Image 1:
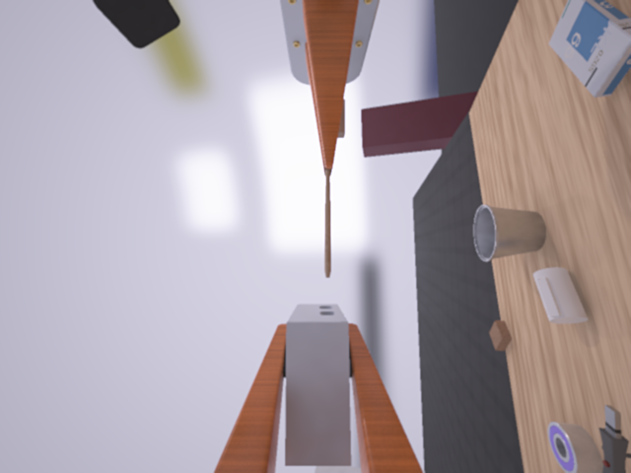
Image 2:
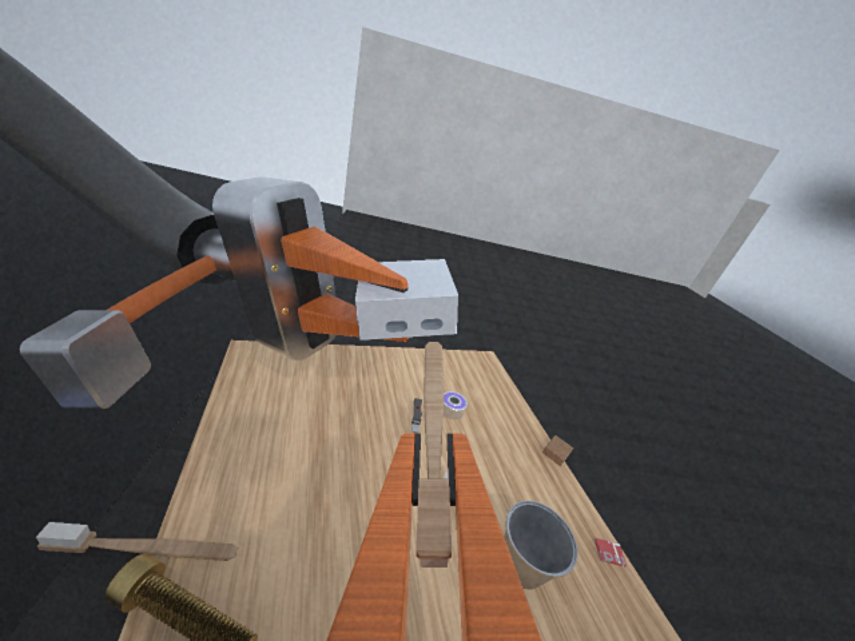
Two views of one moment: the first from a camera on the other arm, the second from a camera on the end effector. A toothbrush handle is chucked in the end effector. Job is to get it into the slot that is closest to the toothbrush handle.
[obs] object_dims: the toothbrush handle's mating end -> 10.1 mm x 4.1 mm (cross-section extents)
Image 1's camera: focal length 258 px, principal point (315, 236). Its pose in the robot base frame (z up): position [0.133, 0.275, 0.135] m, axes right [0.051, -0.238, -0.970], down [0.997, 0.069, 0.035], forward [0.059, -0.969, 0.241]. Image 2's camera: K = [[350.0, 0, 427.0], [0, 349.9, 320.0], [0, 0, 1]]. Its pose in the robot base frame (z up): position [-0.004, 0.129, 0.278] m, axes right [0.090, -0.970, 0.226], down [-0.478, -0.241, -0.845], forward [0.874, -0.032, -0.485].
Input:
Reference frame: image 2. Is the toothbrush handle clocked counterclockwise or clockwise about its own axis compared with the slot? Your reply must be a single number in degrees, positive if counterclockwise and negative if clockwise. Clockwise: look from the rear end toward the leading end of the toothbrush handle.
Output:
0.0
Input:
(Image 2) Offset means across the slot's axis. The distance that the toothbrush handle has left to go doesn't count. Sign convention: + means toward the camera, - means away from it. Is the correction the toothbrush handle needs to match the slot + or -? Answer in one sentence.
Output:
The correction is +.
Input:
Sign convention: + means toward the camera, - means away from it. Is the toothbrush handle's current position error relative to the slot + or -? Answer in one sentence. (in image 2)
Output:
The error is -.
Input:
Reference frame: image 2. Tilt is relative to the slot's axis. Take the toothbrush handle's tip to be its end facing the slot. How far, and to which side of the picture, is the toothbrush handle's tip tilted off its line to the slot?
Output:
6.5° to the right
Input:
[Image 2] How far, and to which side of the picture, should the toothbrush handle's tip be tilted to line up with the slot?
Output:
6.5° to the left
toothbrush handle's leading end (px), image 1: (327, 277)
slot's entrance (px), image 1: (325, 307)
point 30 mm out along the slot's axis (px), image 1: (325, 259)
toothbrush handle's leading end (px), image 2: (433, 343)
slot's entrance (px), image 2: (431, 324)
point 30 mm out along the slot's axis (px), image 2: (437, 352)
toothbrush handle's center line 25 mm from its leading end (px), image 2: (433, 371)
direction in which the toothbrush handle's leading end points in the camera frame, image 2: [0.01, -0.52, 0.85]
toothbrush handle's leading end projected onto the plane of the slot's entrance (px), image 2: (430, 326)
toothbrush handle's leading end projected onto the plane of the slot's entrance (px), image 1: (328, 307)
